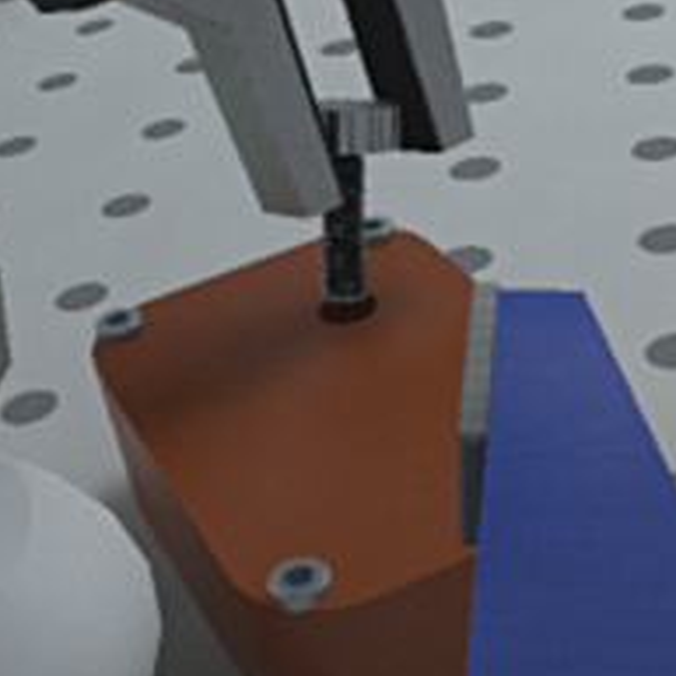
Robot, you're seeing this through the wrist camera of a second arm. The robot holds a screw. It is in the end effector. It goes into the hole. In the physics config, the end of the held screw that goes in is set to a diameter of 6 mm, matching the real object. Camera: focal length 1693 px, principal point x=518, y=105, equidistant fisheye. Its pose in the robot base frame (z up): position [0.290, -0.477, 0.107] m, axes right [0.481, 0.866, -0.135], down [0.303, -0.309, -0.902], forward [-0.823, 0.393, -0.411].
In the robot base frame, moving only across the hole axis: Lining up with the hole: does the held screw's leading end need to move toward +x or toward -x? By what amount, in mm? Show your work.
Move to the right ≈ 0.2 mm, along [0.30, 0.95, 0.00]
Move away from the viewer ≈ -0.7 mm, along [-0.95, 0.30, 0.00]
x: 0.2 × 0.3 + -0.7 × -0.95 = 0.7 mm
So: +x, 0.7 mm
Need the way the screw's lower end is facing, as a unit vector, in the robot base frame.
[0.22, -0.28, -0.94]
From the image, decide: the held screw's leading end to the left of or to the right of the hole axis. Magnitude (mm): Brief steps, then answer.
Lower end at x=343, y=297, hole at x=347, y=307
Gap along the axis ≈ 1.1 mm
Pushed straight in, it lands at x=345, y=304
Its miss has a component of 1.5 px to the left
Scale that way ≈ 7.87 px/mm
Offset = 1.5 / 7.87 = 0.2 mm
So: left, 0.2 mm
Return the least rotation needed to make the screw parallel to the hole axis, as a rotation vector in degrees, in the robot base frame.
[16, 13, 0]
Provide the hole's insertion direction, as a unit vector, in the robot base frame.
[0.00, 0.00, -1.00]
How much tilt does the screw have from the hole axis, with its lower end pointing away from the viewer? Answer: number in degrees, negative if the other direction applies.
-17
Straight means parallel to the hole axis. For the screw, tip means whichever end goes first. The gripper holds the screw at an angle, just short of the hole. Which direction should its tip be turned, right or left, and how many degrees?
Right, 12 degrees
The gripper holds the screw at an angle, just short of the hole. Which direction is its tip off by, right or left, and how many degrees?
Left, 12 degrees
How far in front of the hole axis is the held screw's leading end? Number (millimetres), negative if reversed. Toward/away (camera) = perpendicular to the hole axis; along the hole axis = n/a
-0.7
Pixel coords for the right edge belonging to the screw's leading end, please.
x=366, y=297
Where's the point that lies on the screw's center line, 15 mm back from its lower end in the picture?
x=343, y=180
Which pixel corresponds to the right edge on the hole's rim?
x=374, y=301
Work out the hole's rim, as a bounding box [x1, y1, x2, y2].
[319, 292, 375, 322]
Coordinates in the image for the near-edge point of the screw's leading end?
x=346, y=302
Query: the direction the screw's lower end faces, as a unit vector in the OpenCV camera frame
[-0.01, 1.00, 0.10]
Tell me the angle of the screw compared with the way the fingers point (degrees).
19 degrees
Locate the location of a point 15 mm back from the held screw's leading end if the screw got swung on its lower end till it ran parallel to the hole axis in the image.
x=321, y=193
